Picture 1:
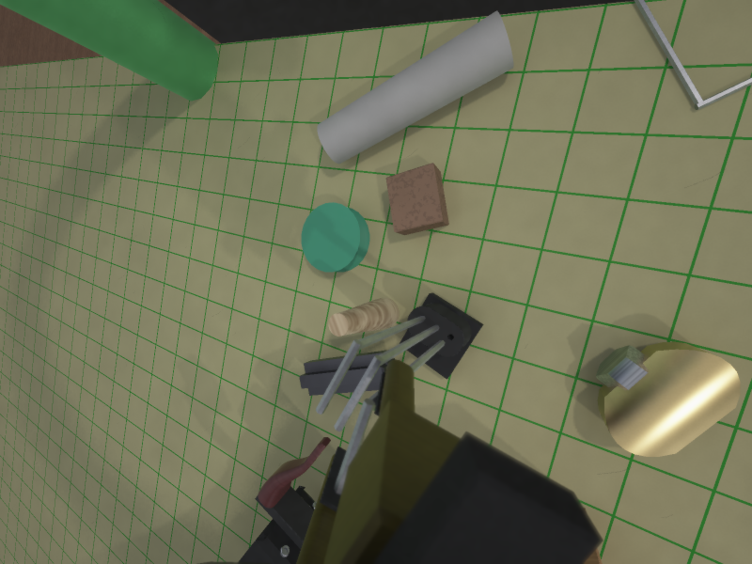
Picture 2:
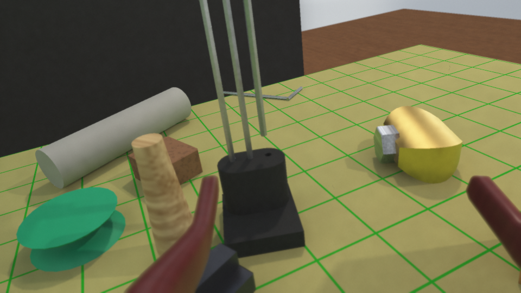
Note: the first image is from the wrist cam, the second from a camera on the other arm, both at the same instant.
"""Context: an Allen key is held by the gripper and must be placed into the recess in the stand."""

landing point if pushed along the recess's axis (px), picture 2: (266, 156)
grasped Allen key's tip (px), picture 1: (442, 342)
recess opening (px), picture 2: (268, 154)
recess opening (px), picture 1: (450, 337)
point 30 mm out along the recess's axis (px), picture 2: (261, 98)
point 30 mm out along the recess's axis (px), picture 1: (436, 348)
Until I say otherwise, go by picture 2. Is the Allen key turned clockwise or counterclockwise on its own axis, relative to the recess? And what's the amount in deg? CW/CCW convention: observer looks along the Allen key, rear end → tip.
Hard to tell from this view: probably between 3 deg clockwise and 37 deg counterclockwise. I'd look again from closer, or from another side.
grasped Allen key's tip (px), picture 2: (263, 135)
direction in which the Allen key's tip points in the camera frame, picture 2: [0.11, 0.85, 0.51]
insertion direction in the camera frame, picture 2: [0.12, 0.87, 0.47]
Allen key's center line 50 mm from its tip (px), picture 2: (250, 29)
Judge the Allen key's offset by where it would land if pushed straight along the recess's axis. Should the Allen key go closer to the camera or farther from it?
Farther
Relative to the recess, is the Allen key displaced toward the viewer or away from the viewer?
Toward the viewer
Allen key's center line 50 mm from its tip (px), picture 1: (408, 371)
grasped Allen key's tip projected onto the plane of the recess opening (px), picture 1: (447, 338)
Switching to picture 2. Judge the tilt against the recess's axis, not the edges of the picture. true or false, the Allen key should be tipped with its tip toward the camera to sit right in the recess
true
